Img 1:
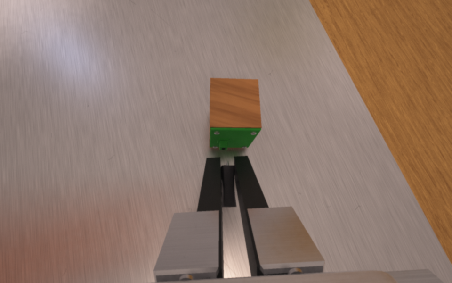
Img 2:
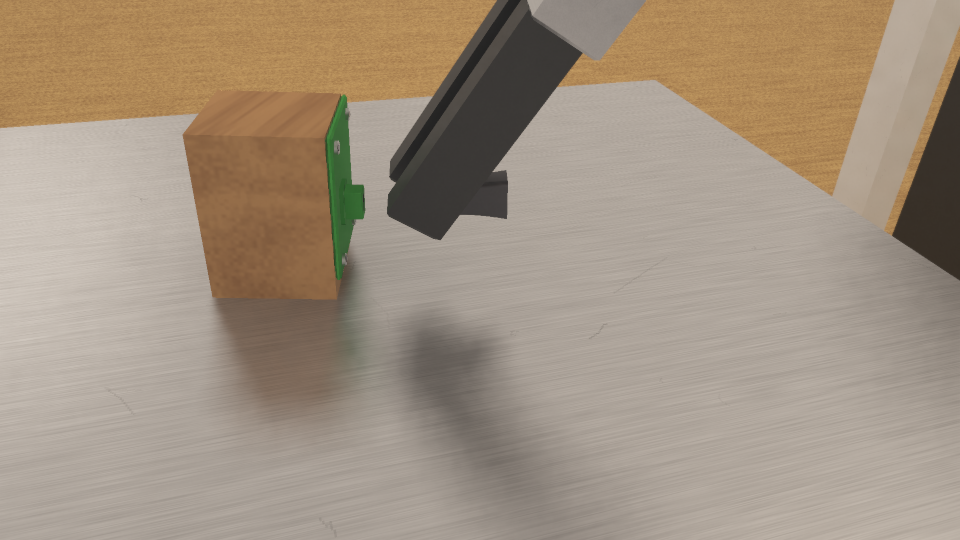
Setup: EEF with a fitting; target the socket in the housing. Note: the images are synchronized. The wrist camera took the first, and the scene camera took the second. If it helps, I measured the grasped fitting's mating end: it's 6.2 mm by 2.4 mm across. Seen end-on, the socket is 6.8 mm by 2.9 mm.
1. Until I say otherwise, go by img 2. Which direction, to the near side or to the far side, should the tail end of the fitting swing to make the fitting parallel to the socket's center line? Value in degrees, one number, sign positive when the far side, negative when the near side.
1
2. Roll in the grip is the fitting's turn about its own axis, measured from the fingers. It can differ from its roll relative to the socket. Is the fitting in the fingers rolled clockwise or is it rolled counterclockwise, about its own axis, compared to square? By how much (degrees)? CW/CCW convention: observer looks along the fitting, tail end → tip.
Unclear from this view: probably between 18° clockwise and 10° counterclockwise. A closer look or another angle would help.
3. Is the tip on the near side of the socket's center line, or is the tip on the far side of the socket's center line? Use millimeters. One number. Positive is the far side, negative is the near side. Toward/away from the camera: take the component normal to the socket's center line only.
2.4
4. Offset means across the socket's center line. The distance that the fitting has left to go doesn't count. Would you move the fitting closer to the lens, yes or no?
Yes
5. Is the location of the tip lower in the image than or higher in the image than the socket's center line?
Higher
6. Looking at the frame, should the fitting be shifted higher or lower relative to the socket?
Lower
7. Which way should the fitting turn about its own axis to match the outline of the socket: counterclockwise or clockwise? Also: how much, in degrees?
Unclear from this view: probably between 18° clockwise and 10° counterclockwise. I'd look again from closer, or from another side.
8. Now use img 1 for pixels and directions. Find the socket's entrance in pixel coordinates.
(223, 148)
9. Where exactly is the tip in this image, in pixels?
(227, 161)
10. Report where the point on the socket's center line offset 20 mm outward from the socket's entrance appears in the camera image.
(223, 170)
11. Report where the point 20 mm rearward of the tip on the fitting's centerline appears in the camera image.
(228, 183)
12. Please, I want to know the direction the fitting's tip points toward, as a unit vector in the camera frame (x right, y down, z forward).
[-0.02, -0.95, 0.32]
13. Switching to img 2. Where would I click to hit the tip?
(397, 195)
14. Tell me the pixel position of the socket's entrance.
(363, 202)
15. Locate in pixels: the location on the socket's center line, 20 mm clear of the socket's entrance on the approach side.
(419, 203)
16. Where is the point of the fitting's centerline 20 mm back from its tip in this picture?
(452, 194)
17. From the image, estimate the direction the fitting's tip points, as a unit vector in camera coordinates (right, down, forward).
[-1.00, 0.01, -0.02]
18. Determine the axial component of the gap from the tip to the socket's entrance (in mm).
12.1
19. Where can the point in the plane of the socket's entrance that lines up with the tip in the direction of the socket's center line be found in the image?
(364, 194)
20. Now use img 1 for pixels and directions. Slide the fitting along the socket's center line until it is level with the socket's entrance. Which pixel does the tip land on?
(227, 148)
